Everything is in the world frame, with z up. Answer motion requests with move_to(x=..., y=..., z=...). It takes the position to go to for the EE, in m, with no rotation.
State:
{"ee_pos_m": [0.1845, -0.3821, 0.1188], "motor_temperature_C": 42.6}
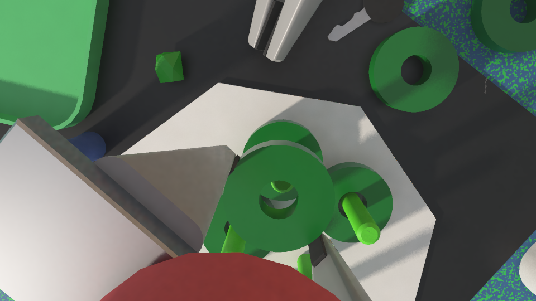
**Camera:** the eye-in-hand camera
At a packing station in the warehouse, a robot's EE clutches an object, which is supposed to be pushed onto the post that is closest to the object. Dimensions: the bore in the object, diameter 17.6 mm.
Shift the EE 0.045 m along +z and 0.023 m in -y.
move_to(x=0.1845, y=-0.4051, z=0.1638)
